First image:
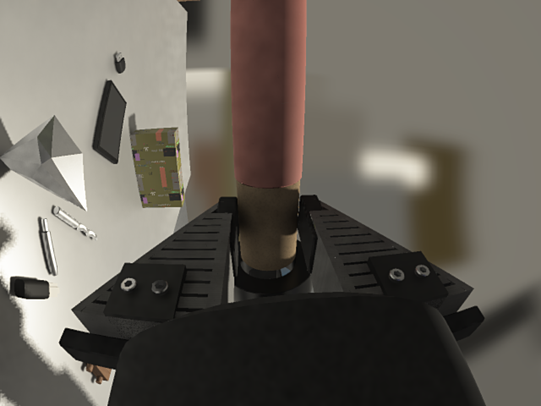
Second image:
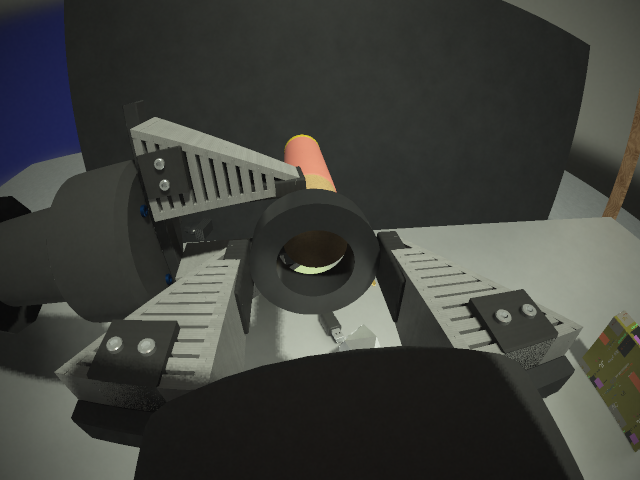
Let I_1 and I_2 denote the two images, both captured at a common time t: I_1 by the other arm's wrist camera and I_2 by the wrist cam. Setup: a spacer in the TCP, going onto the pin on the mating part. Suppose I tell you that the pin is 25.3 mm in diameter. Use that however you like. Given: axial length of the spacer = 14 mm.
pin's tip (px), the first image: (268, 252)
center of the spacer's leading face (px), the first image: (268, 259)
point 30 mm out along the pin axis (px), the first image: (268, 296)
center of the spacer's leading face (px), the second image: (312, 244)
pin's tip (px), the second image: (317, 240)
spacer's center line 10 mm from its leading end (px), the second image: (314, 259)
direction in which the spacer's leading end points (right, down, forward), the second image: [-0.10, -0.48, 0.87]
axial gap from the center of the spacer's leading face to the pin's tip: 3 mm
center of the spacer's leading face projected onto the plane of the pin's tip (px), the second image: (311, 241)
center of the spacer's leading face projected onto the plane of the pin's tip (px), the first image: (268, 255)
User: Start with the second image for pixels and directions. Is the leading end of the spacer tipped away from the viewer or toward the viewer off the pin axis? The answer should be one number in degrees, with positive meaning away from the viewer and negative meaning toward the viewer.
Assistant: 2
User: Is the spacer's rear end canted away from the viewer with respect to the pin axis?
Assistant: no
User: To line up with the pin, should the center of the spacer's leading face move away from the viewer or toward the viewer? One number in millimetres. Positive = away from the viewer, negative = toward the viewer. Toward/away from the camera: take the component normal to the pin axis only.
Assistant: 0
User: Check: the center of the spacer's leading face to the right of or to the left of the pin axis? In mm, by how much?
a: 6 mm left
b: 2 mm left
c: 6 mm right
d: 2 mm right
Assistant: b
